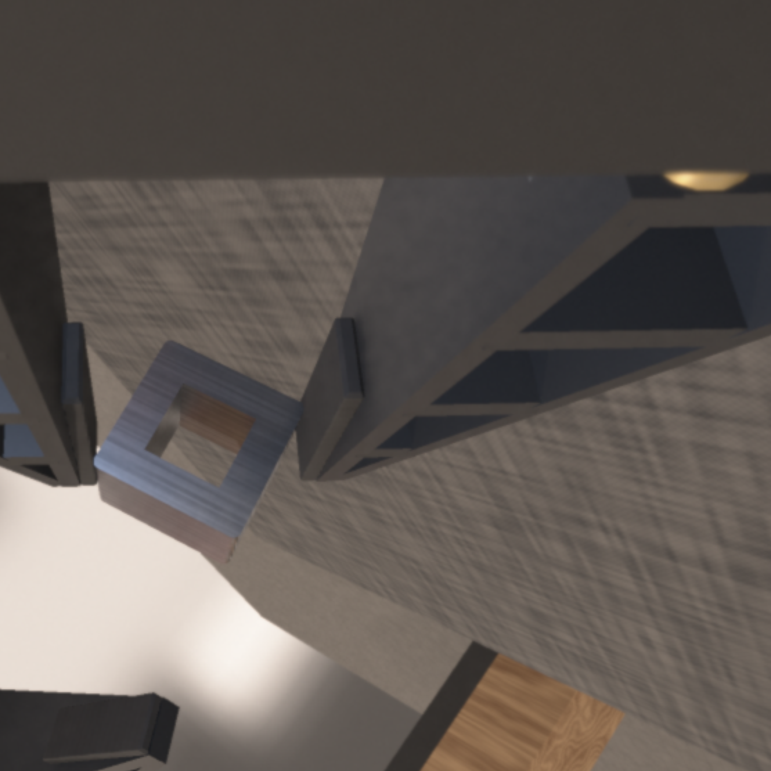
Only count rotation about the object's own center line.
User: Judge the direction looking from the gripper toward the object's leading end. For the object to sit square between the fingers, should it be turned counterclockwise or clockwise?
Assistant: Counterclockwise

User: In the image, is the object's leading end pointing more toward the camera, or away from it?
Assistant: Away
